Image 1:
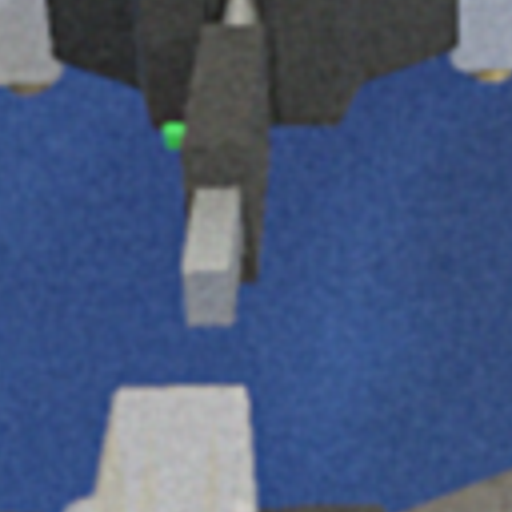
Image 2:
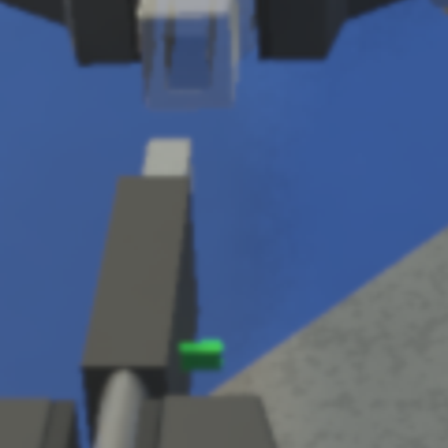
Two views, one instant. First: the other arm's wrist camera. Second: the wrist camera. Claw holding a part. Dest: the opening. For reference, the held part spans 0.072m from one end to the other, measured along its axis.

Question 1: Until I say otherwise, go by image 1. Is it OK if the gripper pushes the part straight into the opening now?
Yes. It's lined up and straight, so slide it straight in.

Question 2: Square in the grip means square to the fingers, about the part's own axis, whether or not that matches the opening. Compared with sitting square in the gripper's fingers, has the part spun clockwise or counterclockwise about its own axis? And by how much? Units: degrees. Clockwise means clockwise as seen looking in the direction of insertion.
0°
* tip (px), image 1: (207,298)
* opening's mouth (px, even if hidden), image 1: (186,449)
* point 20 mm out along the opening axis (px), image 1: (208,291)
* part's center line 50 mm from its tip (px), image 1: (245,31)
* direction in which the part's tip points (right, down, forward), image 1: [0.00, 0.51, -0.86]
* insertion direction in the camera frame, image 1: [0.00, 0.51, -0.86]
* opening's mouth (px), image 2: (186,63)
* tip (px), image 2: (171,164)
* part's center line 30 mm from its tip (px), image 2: (139,381)
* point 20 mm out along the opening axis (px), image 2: (170,170)
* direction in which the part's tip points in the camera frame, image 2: [0.02, -0.53, 0.85]
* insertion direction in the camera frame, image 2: [0.02, -0.53, 0.85]
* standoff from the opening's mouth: 19.0 mm
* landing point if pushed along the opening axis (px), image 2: (186,63)
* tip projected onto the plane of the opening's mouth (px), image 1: (186,449)

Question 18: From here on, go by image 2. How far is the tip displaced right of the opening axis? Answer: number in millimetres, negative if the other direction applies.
0.0
